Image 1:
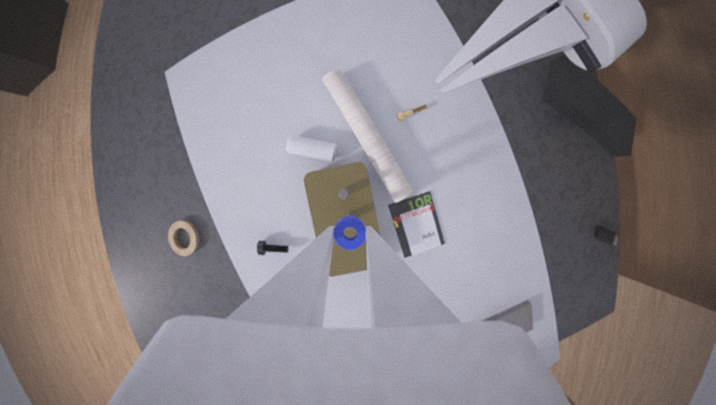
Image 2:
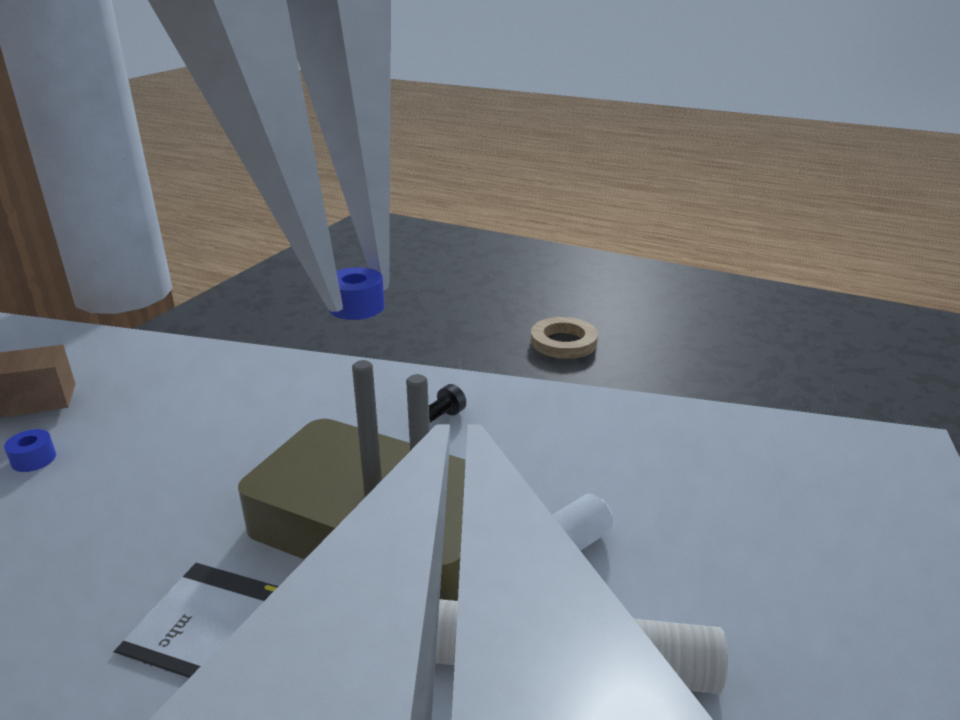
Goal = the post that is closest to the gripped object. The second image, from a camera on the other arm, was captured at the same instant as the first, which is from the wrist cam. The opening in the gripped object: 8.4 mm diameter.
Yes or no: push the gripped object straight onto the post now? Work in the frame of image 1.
Yes. It's lined up and straight, so guide it straight on.
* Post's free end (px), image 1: (350, 225)
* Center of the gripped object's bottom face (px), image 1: (350, 230)
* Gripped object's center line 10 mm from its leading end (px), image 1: (350, 233)
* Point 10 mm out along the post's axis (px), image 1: (350, 227)
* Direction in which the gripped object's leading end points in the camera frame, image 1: [-0.02, -0.07, 1.00]
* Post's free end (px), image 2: (362, 364)
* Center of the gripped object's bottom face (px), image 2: (356, 307)
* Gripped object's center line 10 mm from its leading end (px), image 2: (354, 280)
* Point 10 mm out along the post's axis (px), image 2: (359, 339)
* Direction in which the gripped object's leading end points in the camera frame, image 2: [0.00, 0.87, 0.50]
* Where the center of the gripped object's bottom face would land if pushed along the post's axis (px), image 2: (361, 364)
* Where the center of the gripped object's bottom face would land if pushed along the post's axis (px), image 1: (350, 225)
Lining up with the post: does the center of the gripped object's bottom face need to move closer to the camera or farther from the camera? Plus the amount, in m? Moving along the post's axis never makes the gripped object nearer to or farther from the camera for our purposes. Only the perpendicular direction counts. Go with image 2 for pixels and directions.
0.0001 m closer
